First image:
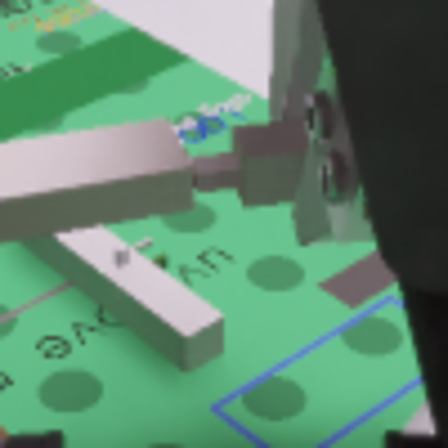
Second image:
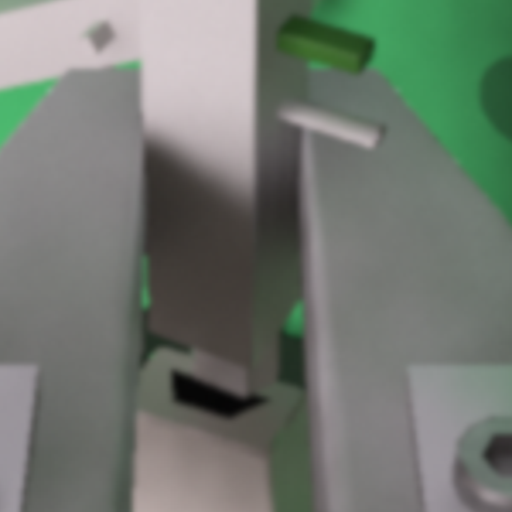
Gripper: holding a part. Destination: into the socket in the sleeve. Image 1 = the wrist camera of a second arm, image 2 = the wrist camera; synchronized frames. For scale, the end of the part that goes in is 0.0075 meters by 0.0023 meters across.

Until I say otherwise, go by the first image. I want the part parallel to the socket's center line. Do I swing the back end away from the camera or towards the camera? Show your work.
Tip at (192, 171)
10 mm back along its center line: (261, 164)
If it were straight, that would be at (259, 160)
The difference has a component of 1.7 px towards the camera
At about 2.07 px/mm, that's 1.7 / 2.07 = 0.8 mm
Its back end leans asin(0.8 / 10) = 5° that way, so its tip points away from the camera
Answer: away

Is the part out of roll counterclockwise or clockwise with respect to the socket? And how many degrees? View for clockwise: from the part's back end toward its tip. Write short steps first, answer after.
Across its tip, its midline runs from (192, 178) to (192, 164)
Matched to the socket, that would run from (192, 178) to (192, 164)
So it's rolled about 0°
Answer: 0°
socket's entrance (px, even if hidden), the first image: (182, 163)
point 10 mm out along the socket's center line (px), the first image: (249, 151)
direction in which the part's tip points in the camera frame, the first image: [-0.98, 0.13, -0.17]
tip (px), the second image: (226, 377)
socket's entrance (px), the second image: (210, 397)
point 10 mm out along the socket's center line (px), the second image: (198, 294)
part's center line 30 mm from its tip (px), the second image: (226, 55)
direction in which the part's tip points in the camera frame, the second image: [0.00, 0.87, 0.50]
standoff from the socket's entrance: 1.3 mm
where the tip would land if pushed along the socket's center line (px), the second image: (227, 389)
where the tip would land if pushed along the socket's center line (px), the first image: (184, 173)

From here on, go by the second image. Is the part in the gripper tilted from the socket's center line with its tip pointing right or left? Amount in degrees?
left, 5°

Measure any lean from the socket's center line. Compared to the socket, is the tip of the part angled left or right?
Left.

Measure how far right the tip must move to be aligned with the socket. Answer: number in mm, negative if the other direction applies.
-1.4

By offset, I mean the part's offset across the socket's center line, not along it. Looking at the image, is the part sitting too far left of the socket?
No
